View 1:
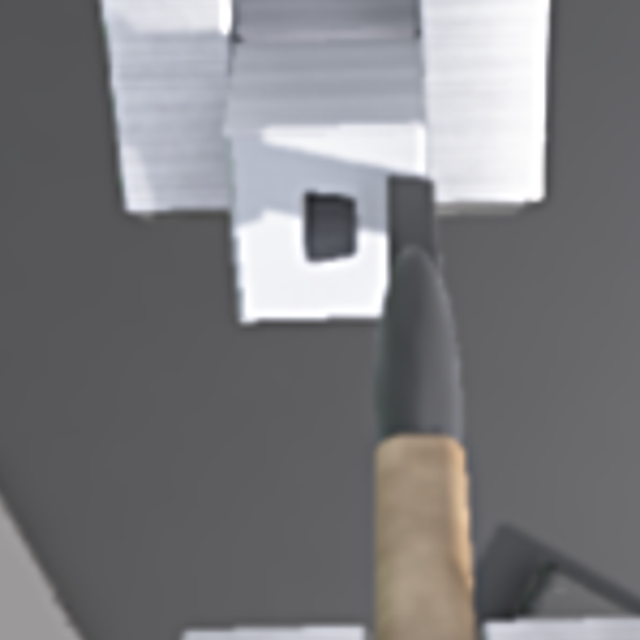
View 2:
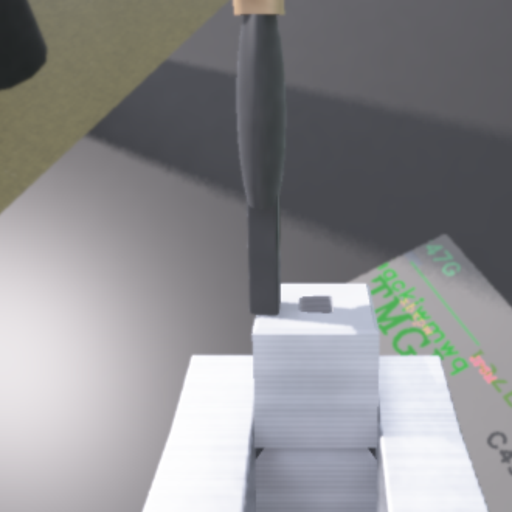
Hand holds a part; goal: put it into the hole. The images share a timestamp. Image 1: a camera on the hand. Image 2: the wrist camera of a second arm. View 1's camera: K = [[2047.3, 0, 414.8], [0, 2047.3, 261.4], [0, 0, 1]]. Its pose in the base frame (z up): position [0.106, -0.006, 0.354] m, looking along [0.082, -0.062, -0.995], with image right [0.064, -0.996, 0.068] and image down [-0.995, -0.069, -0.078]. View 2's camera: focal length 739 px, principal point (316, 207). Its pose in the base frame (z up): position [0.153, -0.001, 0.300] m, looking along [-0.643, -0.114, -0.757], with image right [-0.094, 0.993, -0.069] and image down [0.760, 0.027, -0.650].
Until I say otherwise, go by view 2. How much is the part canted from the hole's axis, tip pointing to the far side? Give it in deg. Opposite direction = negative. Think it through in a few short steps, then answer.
If it were straight, the part would be seen about 69° from end-on
It's seen about 68° from end-on
Its back end leans 69 - 68 = 1° to the near side, so its tip points to the far side
So: +1
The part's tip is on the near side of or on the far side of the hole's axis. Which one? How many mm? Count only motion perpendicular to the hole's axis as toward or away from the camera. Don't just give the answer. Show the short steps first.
View 2: tip at (265, 307), hole at (316, 303)
View 1: tip at (411, 205), hole at (329, 227)
Let g be the gap along the axis, d the offset away from view 2's camera, and s the offset to the right in view 2
s ≈ -4.5 mm
In view 2 it looks -0.3 mm out along the axis: 0.94 g + 0.35 d + 0.01 s = -0.3
In view 1 it looks -1.3 mm out along the axis: 0.51 g + 0.85 d + 0.1 s = -1.3
Solving: g = 0.1 mm, d = -1.1 mm
So: Near side, 1.1 mm
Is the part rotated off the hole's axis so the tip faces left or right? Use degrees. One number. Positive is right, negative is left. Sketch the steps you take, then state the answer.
Tip at (265, 307)
20 mm back along its center line: (261, 79)
If it were straight, that would be at (261, 79)
The difference has a component of 0.4 px left
At about 12.15 px/mm, that's 0.4 / 12.15 = 0.0 mm
Its back end leans asin(0.0 / 20) = 0° that way
So: 0
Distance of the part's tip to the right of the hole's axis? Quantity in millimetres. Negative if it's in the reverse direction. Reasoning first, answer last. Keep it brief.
Tip at (265, 307), hole at (316, 303)
Gap along the axis ≈ 0.2 mm
Pushed straight in, it lands at (265, 309)
Its miss has a component of 50.5 px left
Scale that way ≈ 11.15 px/mm
Offset = 50.5 / 11.15 = 4.5 mm
So: -4.5
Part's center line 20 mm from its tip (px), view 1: (418, 423)
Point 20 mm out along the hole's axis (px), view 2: (316, 80)
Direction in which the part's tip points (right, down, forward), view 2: [0.00, 0.97, 0.24]
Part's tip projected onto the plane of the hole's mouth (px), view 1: (411, 204)
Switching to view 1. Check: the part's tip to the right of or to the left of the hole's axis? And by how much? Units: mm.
Right, 4.4 mm
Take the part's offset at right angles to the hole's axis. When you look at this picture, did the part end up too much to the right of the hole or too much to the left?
right
